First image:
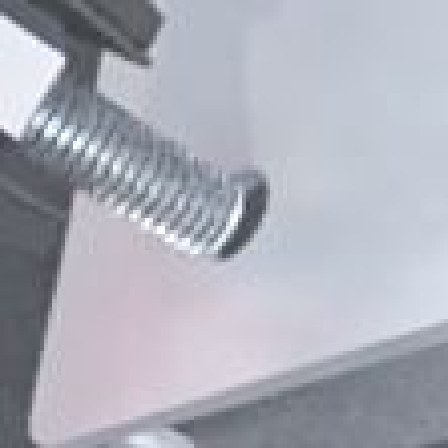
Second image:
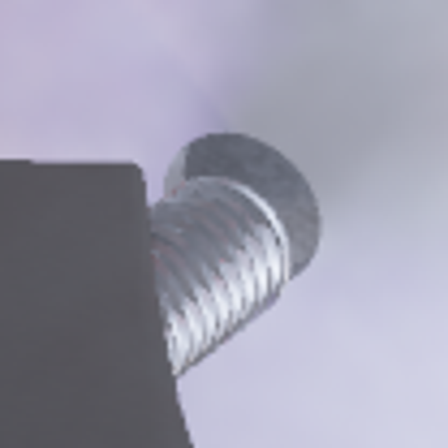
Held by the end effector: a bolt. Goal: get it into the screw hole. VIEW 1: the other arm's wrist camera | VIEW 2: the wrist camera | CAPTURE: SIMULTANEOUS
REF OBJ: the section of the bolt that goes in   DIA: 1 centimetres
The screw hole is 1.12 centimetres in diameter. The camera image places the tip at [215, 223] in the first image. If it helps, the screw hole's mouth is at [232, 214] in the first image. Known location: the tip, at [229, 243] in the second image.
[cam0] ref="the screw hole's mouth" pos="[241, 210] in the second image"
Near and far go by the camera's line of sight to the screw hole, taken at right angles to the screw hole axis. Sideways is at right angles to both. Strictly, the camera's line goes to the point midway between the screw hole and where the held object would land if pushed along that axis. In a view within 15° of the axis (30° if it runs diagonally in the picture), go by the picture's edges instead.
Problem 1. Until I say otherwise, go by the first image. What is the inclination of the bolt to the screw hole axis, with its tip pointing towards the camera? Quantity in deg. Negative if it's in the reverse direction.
7
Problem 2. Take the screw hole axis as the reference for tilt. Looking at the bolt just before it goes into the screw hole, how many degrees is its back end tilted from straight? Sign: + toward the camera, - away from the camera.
-7°
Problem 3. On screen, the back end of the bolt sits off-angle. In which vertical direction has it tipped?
Up
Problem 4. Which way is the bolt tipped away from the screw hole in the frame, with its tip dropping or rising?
dropping
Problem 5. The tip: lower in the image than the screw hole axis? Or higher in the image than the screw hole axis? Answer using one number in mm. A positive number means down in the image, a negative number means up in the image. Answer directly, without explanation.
1.8
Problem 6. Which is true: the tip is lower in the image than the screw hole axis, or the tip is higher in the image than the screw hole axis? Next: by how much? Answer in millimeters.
1.8 mm lower
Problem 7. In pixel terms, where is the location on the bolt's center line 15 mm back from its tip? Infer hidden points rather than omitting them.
[105, 152]
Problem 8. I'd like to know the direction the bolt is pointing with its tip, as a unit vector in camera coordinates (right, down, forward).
[0.78, 0.48, 0.41]
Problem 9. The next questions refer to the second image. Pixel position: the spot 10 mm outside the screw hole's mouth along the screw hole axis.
[174, 282]
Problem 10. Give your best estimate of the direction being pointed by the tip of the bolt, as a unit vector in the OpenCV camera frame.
[0.54, -0.40, 0.74]
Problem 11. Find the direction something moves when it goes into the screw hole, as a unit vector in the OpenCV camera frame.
[0.44, -0.48, 0.76]
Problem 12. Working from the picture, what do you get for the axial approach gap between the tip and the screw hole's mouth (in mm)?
1.4
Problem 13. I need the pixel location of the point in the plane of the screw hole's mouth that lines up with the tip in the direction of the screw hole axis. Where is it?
[238, 234]
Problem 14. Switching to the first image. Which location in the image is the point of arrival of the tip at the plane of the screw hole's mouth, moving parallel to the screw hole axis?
[224, 228]
